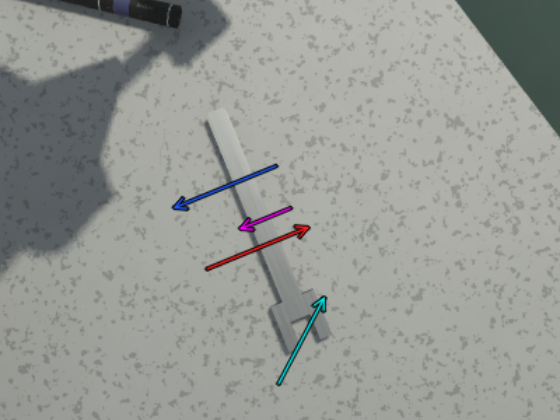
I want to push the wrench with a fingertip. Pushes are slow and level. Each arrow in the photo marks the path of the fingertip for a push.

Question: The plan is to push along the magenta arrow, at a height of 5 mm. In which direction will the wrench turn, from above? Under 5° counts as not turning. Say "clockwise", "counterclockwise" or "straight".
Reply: counterclockwise
